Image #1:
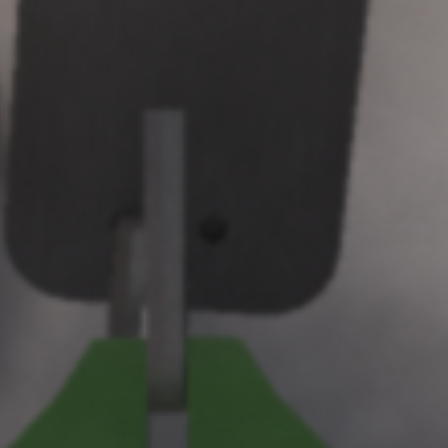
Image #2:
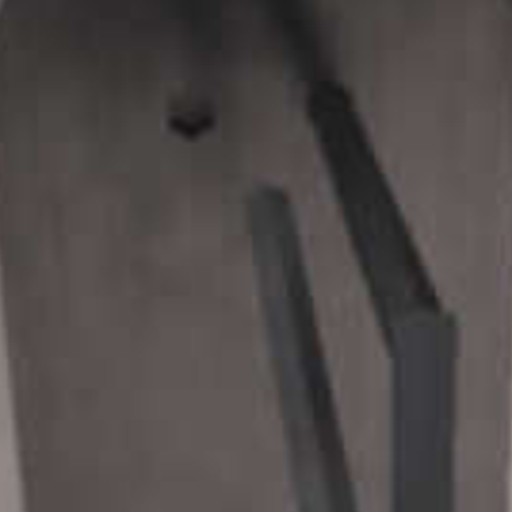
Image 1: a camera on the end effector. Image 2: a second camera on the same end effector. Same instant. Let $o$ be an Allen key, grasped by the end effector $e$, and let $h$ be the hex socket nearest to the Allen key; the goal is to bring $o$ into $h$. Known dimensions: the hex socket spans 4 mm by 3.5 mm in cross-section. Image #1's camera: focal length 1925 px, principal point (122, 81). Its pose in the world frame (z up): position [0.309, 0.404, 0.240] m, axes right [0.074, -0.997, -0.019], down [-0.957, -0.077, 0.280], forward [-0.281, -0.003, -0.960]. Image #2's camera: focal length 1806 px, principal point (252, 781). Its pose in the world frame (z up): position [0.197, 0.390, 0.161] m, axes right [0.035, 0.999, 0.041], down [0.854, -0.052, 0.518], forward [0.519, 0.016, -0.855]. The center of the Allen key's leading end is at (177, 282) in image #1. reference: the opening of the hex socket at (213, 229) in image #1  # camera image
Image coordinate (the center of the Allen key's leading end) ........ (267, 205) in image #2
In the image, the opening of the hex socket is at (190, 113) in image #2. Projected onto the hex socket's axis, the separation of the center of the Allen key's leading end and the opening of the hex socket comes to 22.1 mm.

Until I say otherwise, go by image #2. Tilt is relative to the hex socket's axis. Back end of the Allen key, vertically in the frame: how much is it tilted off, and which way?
14.3°, down

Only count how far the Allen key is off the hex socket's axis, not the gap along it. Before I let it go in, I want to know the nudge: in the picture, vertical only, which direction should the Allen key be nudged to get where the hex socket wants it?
Up

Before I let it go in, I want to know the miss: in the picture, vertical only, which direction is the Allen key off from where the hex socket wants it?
Down

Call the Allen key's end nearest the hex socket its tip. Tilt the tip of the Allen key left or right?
Right
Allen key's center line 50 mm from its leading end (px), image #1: (168, 359)
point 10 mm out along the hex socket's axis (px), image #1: (215, 259)
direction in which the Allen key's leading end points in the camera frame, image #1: [0.04, -0.03, 1.00]
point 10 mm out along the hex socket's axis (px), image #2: (192, 142)
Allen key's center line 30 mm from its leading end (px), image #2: (320, 474)
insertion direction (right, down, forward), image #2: [-0.04, -0.52, 0.85]
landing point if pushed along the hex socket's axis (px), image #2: (253, 134)
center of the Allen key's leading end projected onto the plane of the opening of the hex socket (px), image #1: (175, 214)

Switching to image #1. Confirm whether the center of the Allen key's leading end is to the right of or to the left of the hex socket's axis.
left

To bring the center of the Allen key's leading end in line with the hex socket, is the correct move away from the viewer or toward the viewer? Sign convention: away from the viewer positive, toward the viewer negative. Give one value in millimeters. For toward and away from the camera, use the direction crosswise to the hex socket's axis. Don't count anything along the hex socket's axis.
2

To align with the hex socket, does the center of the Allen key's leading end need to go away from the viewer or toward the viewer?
away
